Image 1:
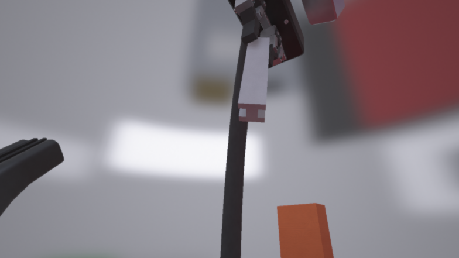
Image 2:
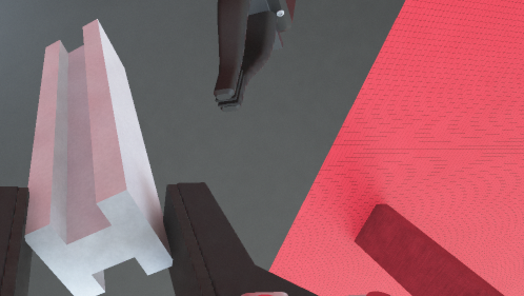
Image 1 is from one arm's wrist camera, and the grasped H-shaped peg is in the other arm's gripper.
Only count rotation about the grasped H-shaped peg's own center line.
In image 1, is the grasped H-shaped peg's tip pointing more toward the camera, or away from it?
toward
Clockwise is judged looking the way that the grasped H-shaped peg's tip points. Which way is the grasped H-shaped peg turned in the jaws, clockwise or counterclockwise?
counterclockwise
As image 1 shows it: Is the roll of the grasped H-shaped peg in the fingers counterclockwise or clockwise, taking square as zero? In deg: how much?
clockwise, 29°
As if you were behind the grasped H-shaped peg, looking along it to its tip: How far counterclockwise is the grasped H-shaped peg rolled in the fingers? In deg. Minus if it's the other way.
29
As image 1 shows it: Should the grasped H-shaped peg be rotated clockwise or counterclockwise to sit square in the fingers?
counterclockwise
